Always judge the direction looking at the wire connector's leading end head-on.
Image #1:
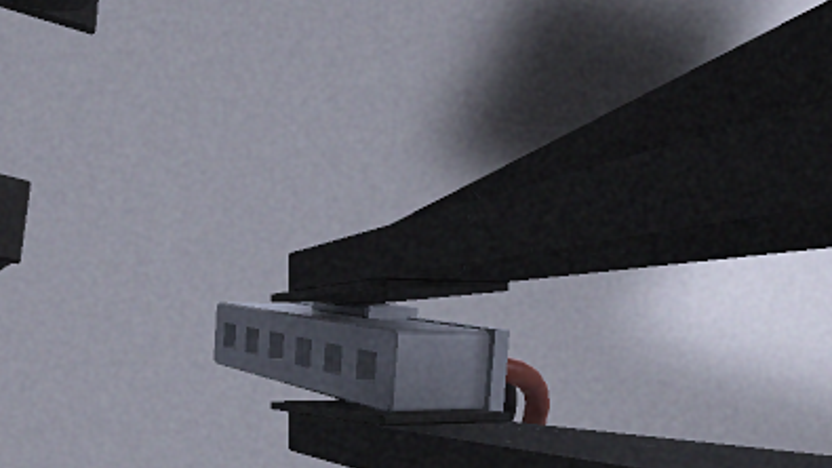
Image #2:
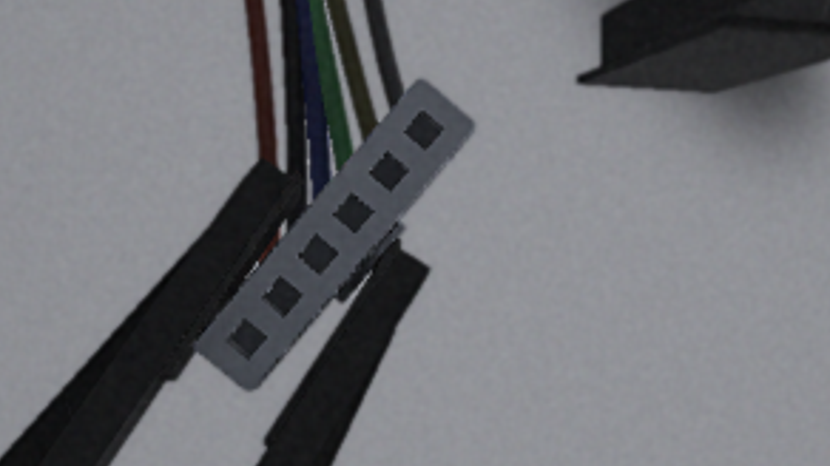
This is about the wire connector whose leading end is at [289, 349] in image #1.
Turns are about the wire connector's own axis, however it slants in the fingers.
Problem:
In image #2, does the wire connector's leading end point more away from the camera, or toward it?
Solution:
Toward
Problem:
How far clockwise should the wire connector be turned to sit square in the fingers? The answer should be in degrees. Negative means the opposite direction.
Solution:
-6.9
